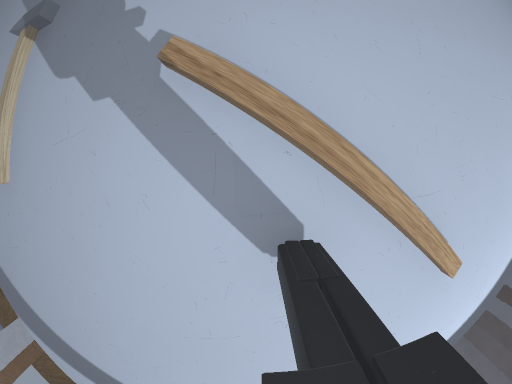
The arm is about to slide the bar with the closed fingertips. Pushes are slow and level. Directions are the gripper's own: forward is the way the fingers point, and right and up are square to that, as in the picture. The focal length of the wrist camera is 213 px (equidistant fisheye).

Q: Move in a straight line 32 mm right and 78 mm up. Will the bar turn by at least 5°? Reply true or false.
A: true

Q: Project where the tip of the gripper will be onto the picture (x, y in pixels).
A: (353, 120)

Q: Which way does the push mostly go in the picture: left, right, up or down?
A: up

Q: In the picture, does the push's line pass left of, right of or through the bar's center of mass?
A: Left of it

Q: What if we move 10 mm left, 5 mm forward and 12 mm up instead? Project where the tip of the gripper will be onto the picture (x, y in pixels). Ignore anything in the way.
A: (281, 234)

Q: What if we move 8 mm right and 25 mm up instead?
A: (313, 214)

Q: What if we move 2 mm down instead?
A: (298, 259)
